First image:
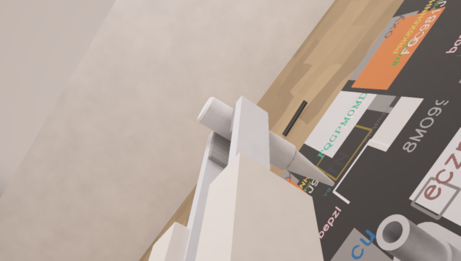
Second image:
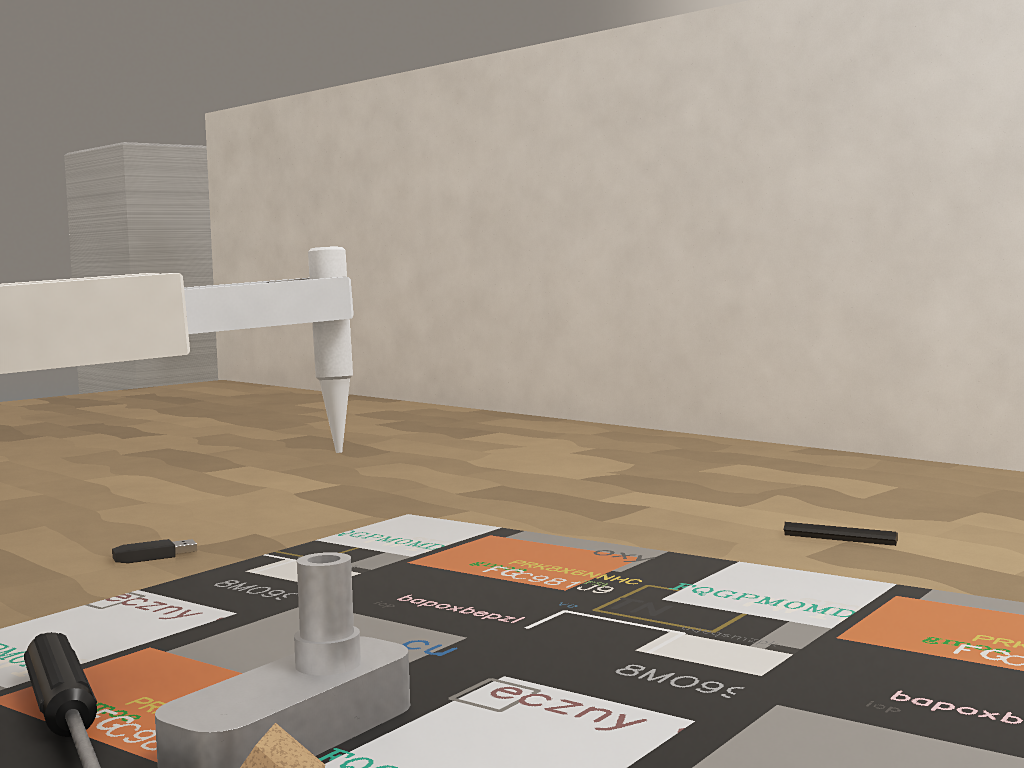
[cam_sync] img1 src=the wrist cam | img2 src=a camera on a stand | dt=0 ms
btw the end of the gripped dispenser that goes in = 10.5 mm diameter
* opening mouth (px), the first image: [392, 232]
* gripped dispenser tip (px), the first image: [332, 184]
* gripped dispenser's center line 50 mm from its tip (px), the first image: [242, 131]
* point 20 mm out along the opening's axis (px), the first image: [361, 211]
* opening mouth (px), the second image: [323, 559]
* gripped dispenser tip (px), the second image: [339, 452]
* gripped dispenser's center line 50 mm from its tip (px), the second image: [330, 305]
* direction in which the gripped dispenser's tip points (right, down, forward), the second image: [0.06, 1.00, 0.03]
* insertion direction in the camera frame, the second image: [0.03, 0.99, 0.10]
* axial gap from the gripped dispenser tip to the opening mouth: 35.9 mm
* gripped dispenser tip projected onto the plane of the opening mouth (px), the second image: [343, 556]
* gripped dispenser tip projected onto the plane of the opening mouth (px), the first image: [387, 221]

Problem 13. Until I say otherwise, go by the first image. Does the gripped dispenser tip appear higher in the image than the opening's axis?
yes

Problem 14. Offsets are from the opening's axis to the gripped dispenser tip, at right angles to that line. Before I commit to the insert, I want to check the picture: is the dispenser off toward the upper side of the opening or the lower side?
It's off toward the upper side in the picture.

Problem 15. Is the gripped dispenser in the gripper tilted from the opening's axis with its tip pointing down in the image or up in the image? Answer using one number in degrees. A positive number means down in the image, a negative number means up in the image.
-3.7

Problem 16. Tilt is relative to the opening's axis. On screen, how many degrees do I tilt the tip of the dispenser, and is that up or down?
3.7°, down

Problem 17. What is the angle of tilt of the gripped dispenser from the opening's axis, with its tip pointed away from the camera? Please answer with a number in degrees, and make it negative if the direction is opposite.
-2.1

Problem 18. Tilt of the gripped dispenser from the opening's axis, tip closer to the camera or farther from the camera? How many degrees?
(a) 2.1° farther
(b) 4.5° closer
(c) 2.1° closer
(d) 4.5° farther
c

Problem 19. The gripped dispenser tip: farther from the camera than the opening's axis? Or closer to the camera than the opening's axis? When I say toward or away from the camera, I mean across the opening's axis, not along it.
farther

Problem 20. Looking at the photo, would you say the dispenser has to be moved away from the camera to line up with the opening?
No

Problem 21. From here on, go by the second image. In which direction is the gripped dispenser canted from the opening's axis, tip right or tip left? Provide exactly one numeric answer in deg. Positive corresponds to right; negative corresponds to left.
1.1

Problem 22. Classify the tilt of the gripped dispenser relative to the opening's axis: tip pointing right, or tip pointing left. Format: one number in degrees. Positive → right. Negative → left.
1.1
